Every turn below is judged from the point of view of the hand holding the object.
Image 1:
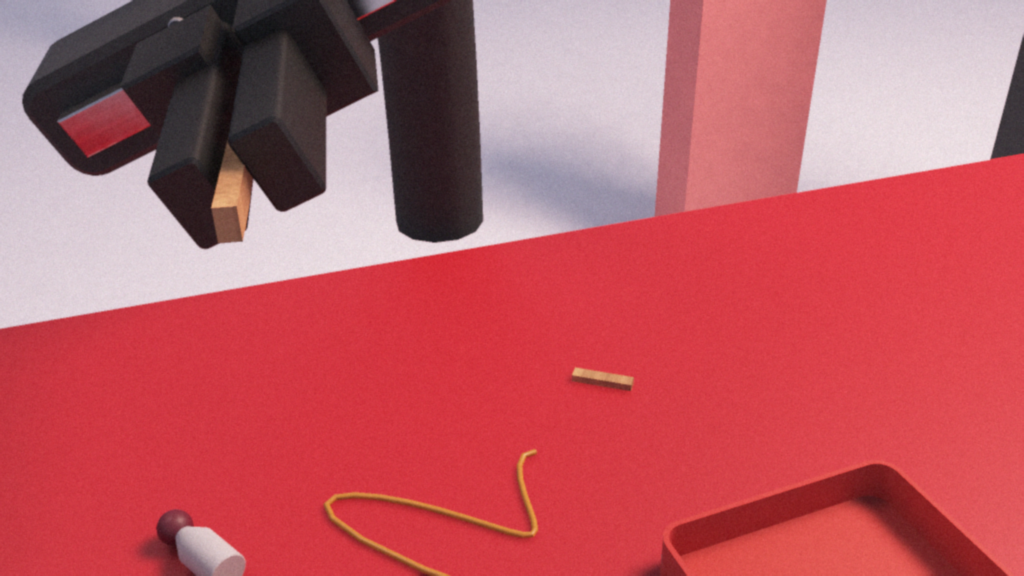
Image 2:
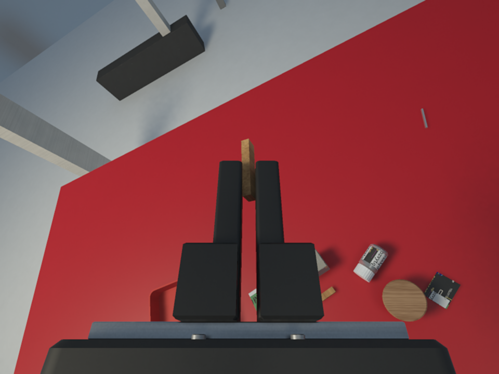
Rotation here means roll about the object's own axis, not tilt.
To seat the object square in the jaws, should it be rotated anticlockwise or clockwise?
clockwise
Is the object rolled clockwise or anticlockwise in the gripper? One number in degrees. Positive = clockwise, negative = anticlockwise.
-24.0
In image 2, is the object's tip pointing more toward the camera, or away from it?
away
